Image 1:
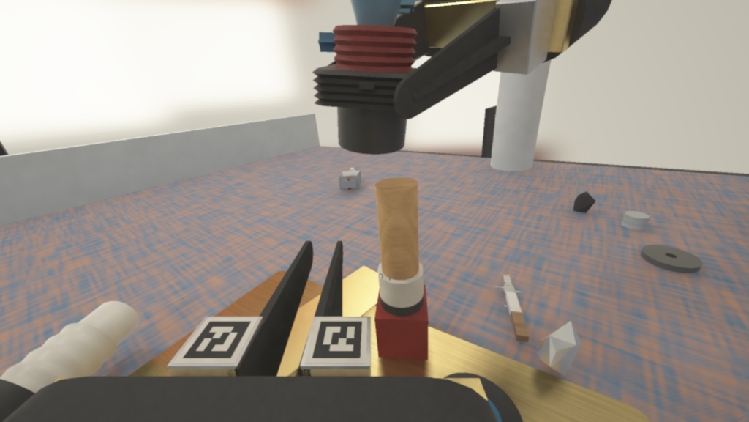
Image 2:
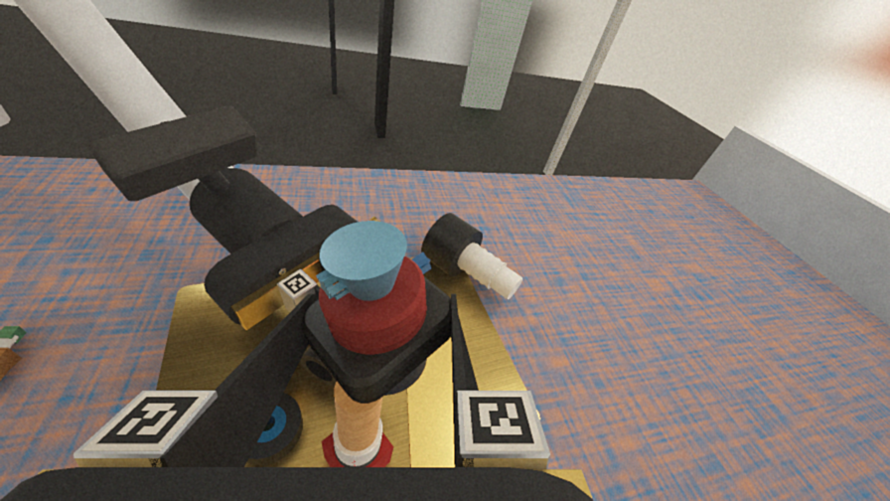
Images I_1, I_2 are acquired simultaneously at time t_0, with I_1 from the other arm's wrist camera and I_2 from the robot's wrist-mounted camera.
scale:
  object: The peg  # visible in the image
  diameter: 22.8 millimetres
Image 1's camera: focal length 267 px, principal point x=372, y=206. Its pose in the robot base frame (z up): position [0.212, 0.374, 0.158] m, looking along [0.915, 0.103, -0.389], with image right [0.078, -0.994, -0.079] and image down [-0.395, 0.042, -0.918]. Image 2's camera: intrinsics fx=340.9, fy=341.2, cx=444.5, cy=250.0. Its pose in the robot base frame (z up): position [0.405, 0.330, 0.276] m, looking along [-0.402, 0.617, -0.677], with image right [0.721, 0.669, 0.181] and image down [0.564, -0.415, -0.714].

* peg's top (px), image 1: x=396, y=183
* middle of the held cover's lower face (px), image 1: x=371, y=143
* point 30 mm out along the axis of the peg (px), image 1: x=393, y=125
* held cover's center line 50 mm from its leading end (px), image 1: x=375, y=28
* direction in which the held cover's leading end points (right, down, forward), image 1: [-0.04, 0.86, 0.52]
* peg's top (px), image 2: x=359, y=388
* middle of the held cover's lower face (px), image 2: x=388, y=357
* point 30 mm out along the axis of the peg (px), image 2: x=360, y=356
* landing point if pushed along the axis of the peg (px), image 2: x=385, y=379
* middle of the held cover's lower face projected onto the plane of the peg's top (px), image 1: x=374, y=181
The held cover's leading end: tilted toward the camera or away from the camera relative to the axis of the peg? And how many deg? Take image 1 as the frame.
away, 8 degrees
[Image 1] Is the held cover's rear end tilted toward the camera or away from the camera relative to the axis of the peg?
toward
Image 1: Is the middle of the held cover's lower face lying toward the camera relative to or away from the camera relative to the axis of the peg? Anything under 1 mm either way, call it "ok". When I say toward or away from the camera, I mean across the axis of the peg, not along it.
away
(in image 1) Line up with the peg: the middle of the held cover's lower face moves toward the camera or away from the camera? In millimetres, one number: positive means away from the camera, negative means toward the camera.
-5
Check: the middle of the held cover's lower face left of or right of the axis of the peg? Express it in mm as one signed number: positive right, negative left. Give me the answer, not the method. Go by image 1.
-12
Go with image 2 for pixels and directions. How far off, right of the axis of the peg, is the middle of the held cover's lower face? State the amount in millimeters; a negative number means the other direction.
+12
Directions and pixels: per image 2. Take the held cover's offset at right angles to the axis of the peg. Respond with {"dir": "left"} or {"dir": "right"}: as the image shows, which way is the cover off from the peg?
{"dir": "right"}
